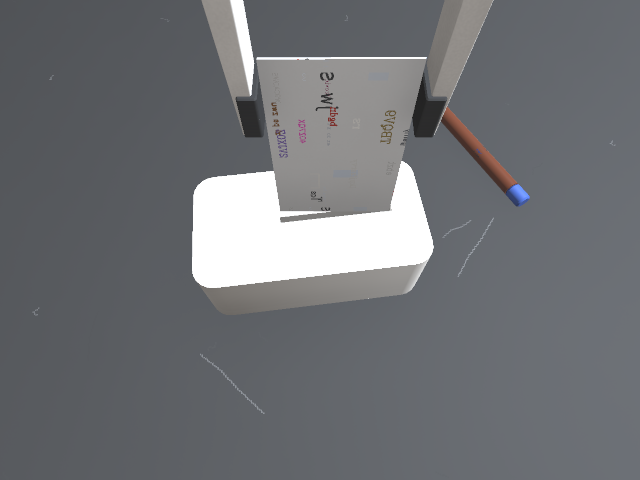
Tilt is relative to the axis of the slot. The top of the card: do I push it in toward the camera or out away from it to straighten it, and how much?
In toward the camera, 2.8 degrees

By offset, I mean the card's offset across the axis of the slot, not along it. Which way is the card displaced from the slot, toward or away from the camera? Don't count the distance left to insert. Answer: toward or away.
toward

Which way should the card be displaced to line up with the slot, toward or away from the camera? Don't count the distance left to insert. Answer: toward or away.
away

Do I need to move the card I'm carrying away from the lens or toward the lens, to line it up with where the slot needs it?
I need to move it away from the lens.

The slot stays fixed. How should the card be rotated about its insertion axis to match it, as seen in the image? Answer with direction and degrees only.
counterclockwise 7.1 degrees
